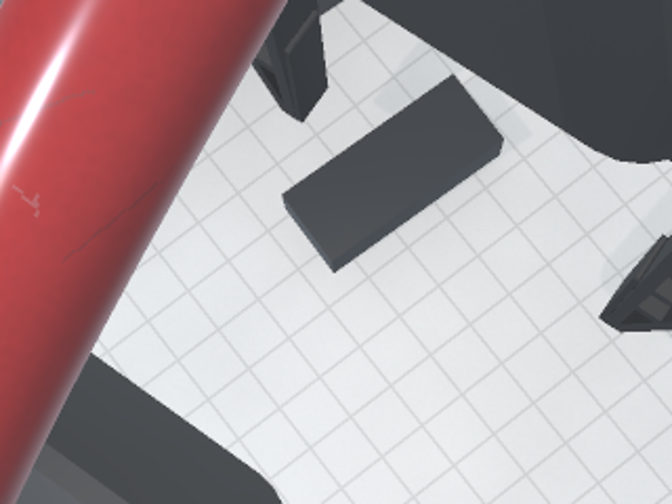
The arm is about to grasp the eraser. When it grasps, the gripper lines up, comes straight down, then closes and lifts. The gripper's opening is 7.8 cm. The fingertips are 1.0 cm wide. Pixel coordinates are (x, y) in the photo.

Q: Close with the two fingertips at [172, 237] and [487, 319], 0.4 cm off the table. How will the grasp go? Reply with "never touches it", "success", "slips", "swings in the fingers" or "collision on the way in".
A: slips
